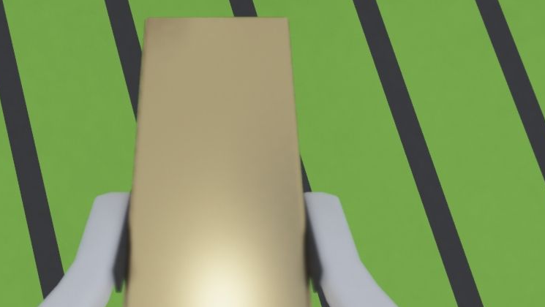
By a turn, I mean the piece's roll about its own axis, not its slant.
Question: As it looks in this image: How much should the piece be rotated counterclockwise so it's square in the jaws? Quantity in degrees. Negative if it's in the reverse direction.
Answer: 0
